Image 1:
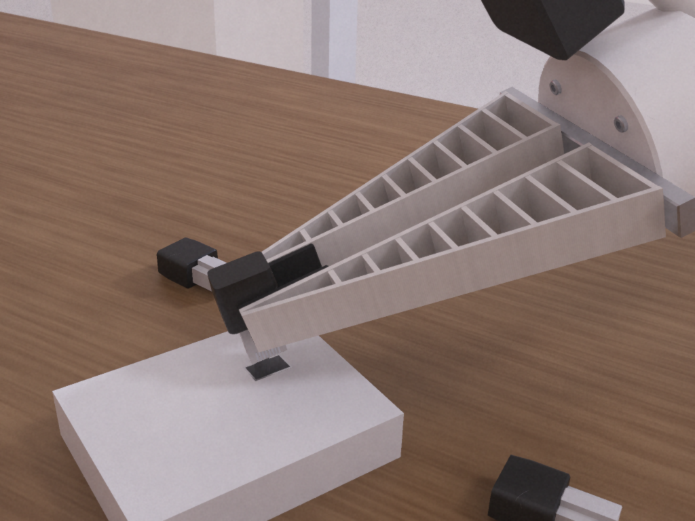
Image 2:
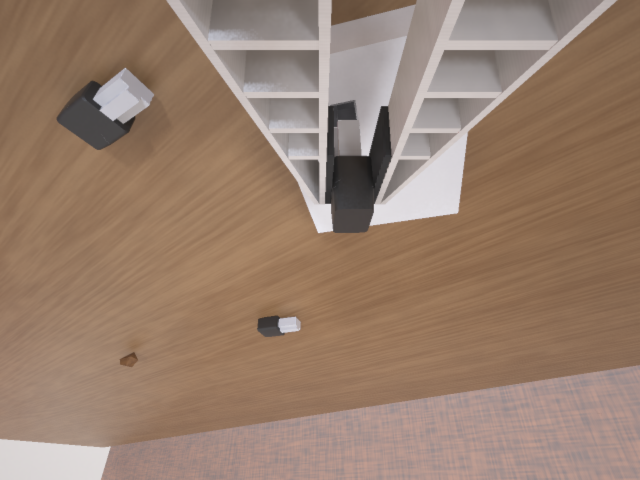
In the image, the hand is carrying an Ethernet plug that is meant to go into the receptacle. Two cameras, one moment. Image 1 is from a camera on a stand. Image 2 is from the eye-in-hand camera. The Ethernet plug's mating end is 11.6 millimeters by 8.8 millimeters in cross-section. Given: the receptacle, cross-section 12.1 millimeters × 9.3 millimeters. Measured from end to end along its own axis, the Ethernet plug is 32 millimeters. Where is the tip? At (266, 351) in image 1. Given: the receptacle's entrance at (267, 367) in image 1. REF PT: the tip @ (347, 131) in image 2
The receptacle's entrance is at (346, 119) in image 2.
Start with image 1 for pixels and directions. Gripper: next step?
Tilt the Ethernet plug's back end 13 deg right and 5 deg away from the camera, pivoting on its tip. Turn it 13 deg counterclockwise, as seen from its back end. Then slide it straight in.
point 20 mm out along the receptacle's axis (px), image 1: (266, 313)
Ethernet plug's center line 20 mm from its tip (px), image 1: (249, 302)
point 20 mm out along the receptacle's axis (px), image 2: (348, 160)
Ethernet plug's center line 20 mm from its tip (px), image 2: (350, 185)
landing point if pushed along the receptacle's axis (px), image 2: (346, 119)
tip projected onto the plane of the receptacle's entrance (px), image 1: (267, 367)
